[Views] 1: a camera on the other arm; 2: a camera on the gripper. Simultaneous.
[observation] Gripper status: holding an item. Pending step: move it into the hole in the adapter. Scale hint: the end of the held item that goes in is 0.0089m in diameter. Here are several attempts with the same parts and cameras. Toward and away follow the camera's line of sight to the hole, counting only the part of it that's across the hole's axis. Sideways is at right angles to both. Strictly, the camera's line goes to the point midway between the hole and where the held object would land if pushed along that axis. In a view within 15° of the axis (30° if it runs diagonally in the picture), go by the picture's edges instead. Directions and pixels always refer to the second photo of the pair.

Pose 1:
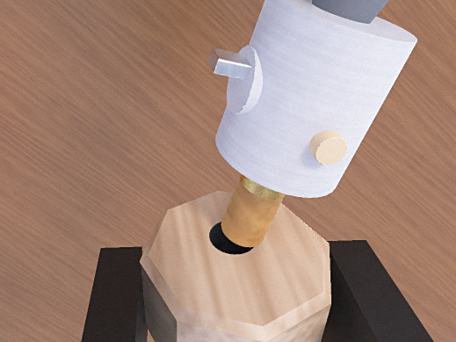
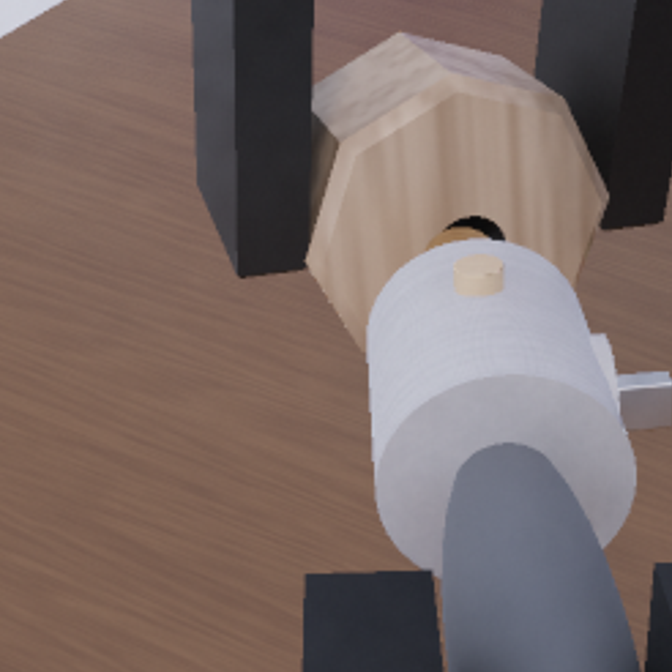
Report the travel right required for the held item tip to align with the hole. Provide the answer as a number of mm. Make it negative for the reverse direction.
1.4
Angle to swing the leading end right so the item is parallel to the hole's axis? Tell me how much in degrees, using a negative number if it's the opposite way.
-13
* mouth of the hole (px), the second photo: [468, 253]

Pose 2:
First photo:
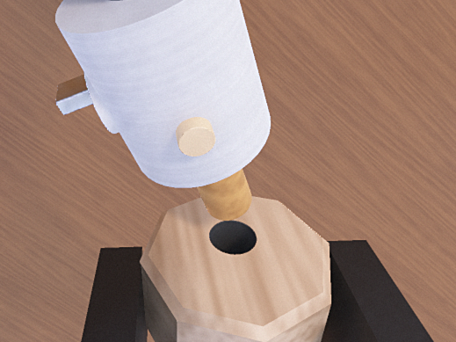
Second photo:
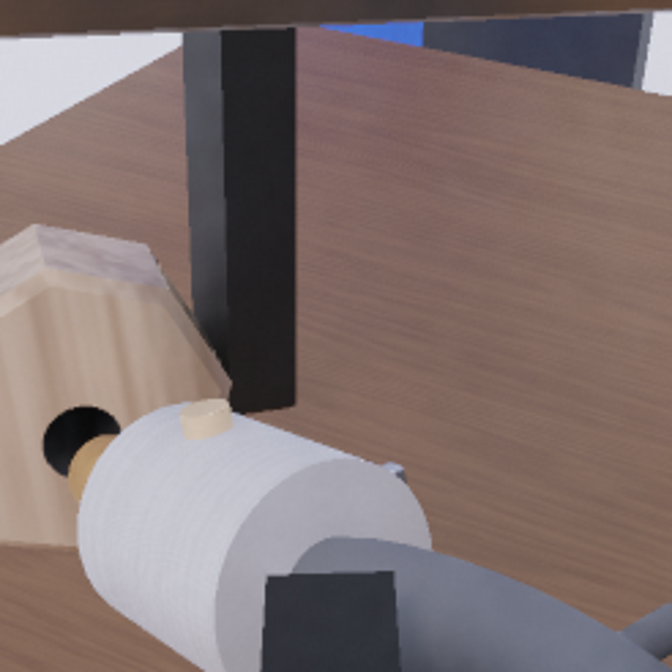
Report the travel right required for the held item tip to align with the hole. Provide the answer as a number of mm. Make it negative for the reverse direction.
-1.4
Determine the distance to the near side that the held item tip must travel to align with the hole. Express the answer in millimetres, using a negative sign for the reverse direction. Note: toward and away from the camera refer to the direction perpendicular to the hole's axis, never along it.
-0.2
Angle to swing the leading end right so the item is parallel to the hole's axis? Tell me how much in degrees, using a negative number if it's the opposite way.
20
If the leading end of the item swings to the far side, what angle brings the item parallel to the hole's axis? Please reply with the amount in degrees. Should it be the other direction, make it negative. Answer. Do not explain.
-7
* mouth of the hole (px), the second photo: [83, 442]

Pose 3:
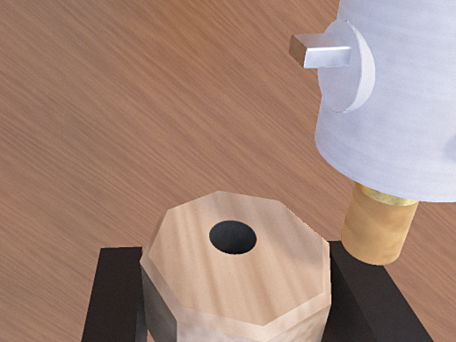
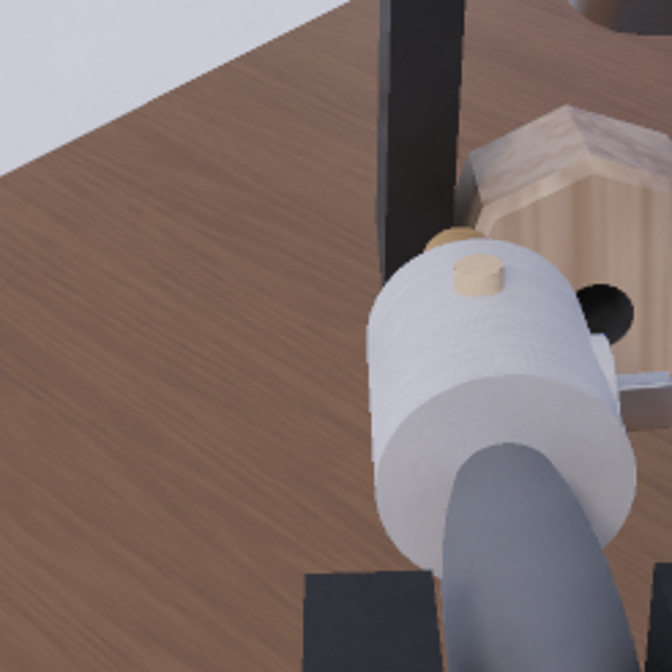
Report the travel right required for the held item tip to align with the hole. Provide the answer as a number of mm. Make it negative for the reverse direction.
14.1
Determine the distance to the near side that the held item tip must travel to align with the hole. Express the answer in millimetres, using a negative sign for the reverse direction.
-19.3
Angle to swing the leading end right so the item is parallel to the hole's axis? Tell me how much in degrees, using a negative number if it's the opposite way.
0
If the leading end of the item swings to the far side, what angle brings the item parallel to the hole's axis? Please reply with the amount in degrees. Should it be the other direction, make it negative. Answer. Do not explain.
0
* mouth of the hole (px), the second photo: [597, 316]

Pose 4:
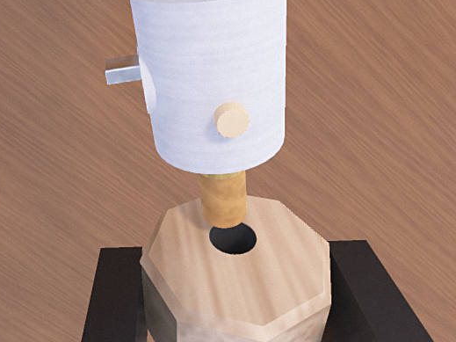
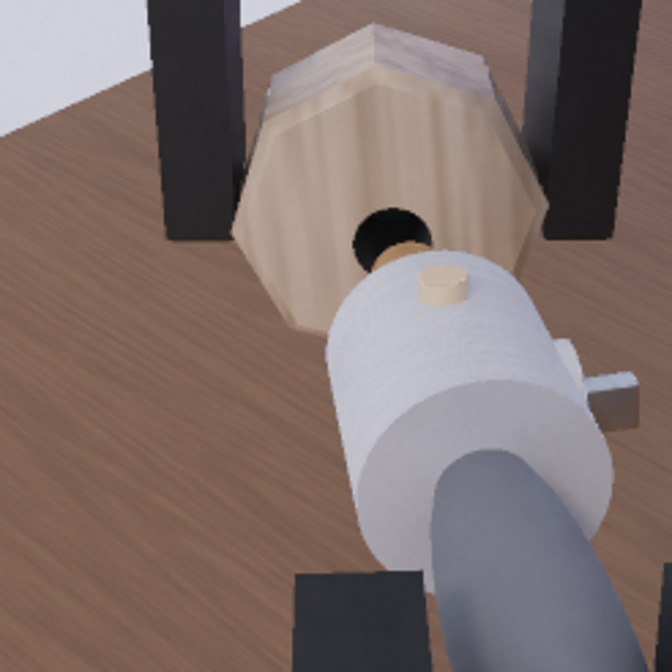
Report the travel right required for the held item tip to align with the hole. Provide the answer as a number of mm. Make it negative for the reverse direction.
-1.5
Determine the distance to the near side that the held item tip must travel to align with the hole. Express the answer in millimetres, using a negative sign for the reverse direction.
1.9
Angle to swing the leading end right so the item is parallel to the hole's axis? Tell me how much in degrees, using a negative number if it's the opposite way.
7
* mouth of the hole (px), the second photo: [392, 244]

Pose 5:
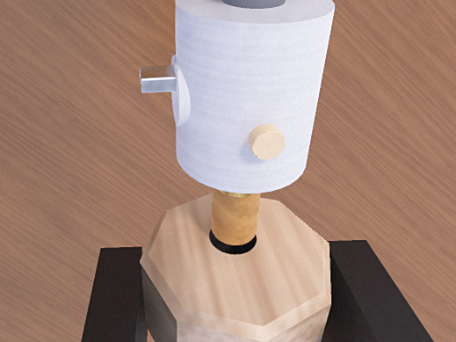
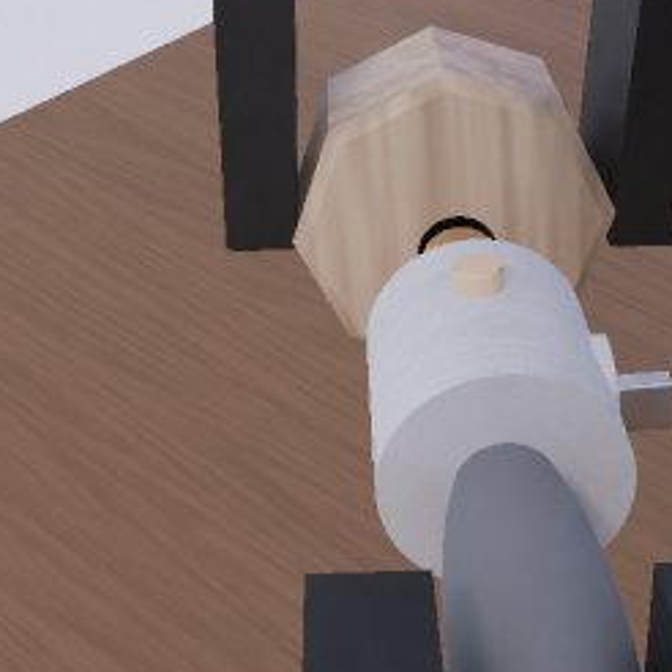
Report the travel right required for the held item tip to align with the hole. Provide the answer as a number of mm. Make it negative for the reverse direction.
0.0
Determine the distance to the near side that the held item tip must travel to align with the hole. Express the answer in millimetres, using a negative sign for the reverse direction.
0.0
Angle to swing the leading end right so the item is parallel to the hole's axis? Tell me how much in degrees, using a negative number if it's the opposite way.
0
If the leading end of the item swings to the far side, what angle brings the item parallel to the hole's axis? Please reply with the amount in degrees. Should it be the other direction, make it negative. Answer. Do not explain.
0
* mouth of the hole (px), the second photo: [457, 253]

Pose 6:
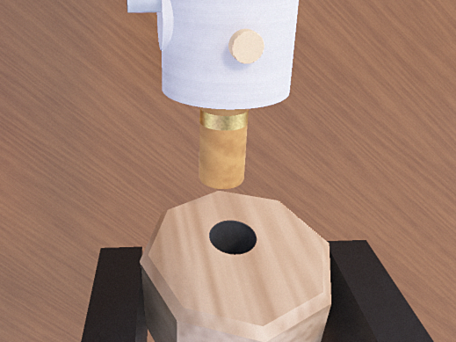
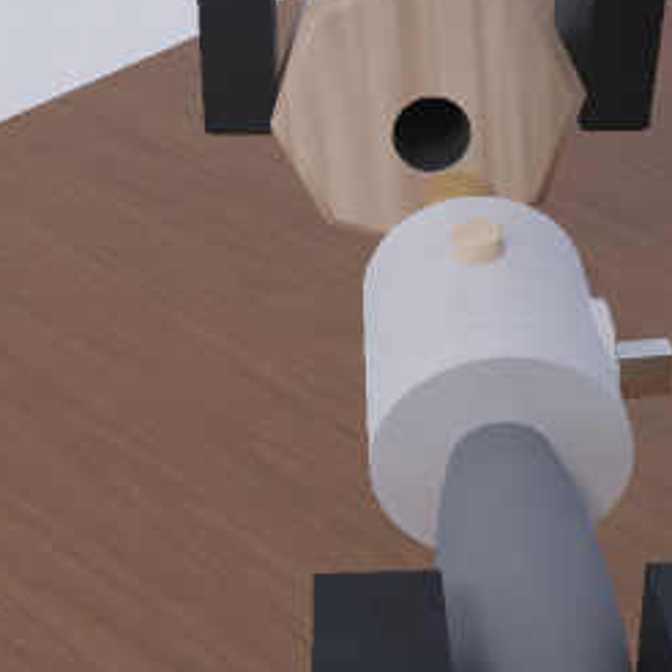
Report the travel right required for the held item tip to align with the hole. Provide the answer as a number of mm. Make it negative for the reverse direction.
-1.1
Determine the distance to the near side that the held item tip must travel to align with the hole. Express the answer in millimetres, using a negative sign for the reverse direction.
5.0
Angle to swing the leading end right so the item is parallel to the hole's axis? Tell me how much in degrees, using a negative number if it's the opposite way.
-2
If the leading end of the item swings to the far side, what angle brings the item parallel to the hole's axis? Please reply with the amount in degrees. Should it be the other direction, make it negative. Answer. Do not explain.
8
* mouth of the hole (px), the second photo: [431, 134]
